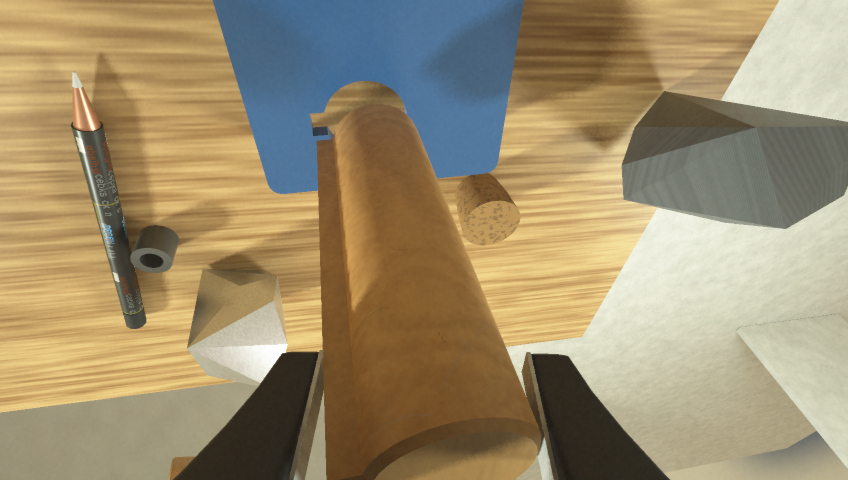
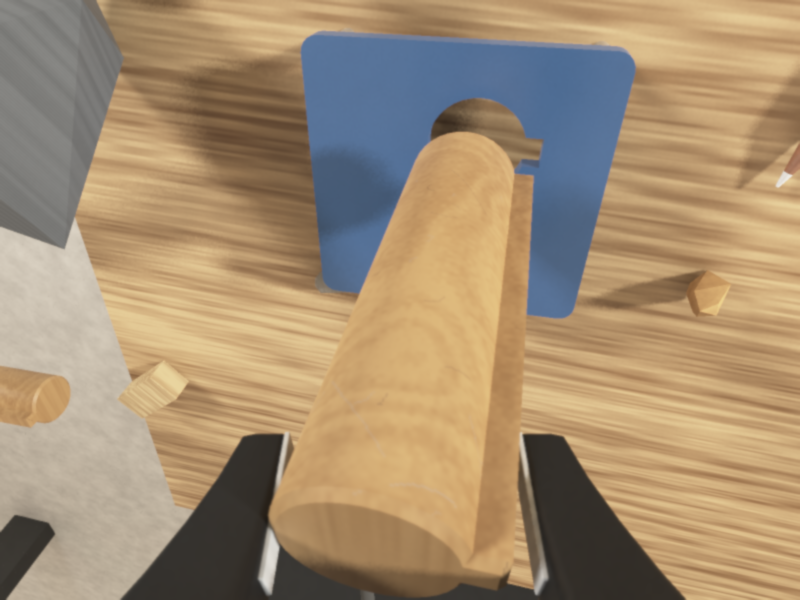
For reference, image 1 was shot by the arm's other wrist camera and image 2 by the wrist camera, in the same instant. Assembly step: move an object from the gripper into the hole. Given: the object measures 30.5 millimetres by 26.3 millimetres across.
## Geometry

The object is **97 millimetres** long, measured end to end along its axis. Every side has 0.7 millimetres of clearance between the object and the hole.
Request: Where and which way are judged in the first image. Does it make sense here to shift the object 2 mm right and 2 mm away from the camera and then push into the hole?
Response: No. That move goes the wrong way. Swing the object's rear end 4° away from the camera, pivoting on its tip. Move the object 2 mm left and 2 mm away from the camera. Then push it straight in.
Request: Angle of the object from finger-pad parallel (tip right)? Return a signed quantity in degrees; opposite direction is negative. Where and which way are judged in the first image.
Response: -12
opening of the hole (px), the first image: x=366, y=120
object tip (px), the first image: x=376, y=143
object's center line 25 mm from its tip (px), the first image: x=387, y=189
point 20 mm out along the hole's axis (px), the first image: x=372, y=154
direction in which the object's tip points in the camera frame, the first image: [-0.20, -0.64, 0.74]
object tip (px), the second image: x=463, y=178
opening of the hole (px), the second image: x=475, y=148
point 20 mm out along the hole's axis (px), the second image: x=469, y=177
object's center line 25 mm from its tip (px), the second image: x=449, y=232
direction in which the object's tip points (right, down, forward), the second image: [0.21, -0.64, 0.74]
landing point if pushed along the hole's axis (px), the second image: x=469, y=153
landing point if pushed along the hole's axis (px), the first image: x=370, y=115
